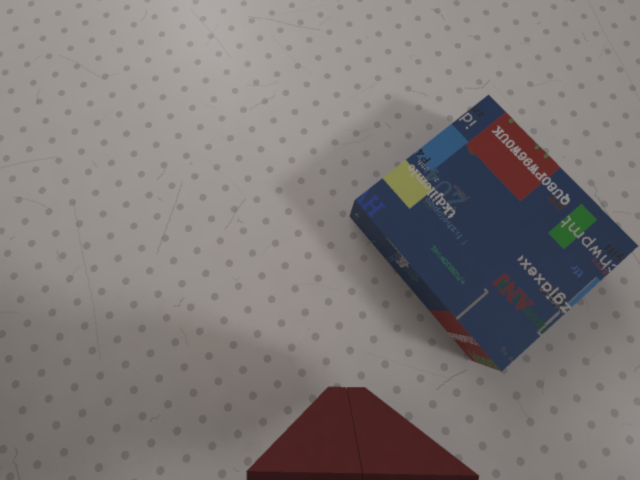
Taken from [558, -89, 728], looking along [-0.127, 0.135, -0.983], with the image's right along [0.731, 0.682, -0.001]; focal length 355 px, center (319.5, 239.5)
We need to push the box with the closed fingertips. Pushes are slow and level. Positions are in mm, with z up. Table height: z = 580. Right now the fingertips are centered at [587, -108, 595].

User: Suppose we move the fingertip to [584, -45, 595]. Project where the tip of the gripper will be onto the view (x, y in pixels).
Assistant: [451, 266]

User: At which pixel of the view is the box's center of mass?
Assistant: [480, 229]

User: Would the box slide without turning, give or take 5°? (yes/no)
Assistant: yes
